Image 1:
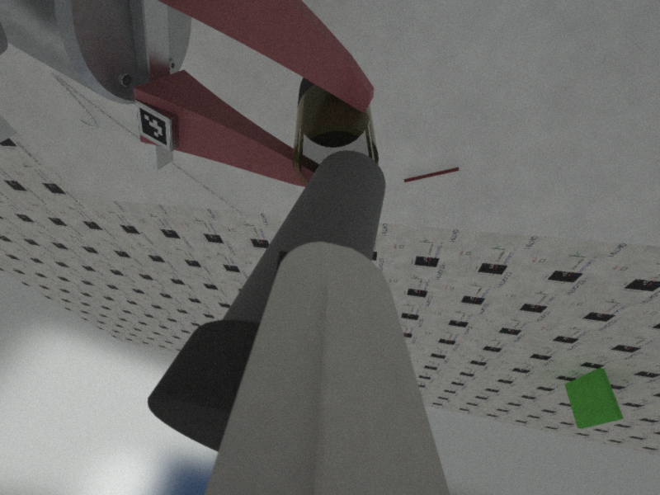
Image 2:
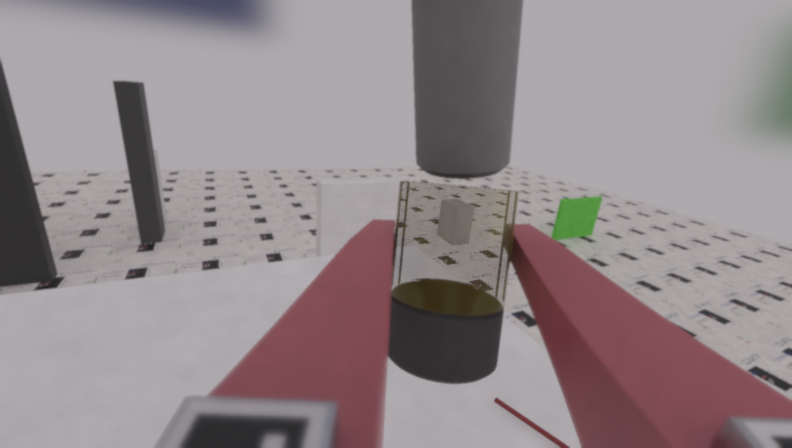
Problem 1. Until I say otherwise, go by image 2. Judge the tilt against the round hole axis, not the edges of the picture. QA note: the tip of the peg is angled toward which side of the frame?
Right
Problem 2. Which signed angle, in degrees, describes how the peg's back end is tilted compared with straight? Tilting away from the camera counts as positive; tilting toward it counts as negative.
-20°
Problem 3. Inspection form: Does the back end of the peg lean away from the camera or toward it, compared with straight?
The back end leans 20° toward the camera.
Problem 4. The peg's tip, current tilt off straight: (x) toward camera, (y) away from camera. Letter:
y
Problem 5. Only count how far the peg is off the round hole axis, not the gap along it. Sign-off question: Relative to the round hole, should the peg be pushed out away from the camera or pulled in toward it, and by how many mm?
In toward the camera, 7.2 mm
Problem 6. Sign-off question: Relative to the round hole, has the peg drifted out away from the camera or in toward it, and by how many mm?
Out away from the camera, 7.2 mm
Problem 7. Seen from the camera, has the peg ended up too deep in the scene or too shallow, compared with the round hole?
Too deep
